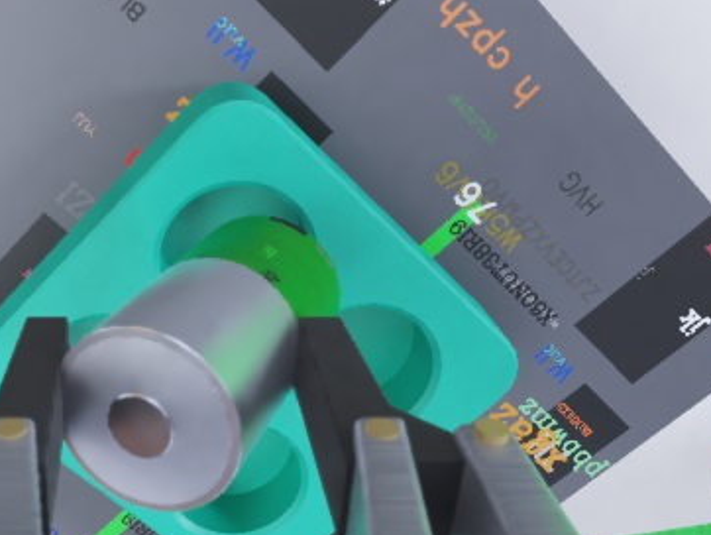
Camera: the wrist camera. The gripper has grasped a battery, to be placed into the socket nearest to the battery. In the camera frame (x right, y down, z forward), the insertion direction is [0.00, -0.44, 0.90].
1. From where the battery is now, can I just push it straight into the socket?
Not yet. Swing the battery's tail end 24° right and 9° farther from the camera, pivoting on its tip. Shift the battery 4.4 mm left. Then push it straight in.
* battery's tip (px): (264, 289)
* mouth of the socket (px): (235, 261)
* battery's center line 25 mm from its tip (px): (222, 335)
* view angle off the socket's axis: 23°
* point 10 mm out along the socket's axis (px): (239, 277)
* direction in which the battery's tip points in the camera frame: [0.43, -0.38, 0.82]
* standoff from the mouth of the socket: 21.4 mm
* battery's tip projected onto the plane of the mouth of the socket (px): (252, 252)
